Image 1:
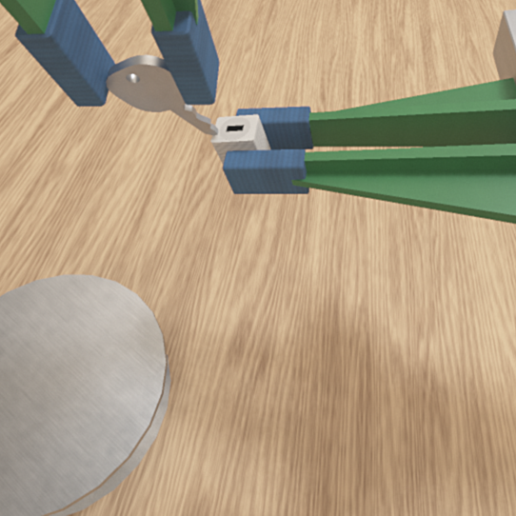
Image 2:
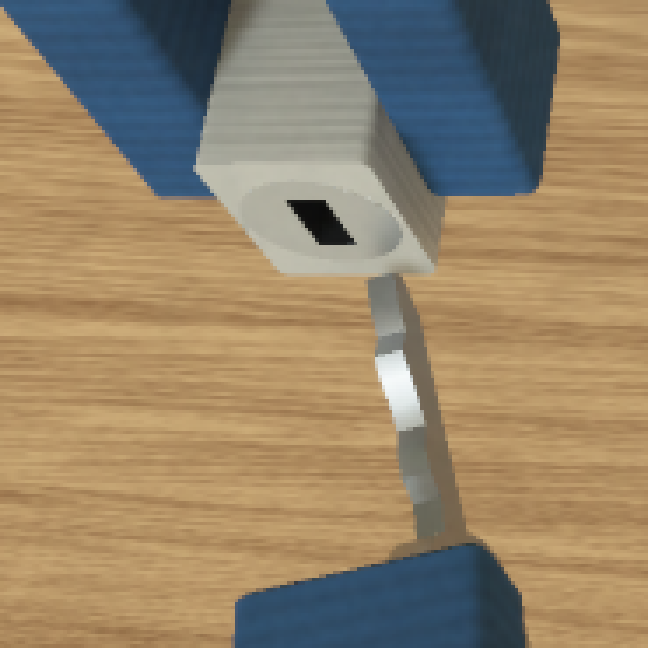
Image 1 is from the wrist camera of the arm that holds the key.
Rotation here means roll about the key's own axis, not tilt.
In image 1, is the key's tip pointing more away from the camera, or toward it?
Away
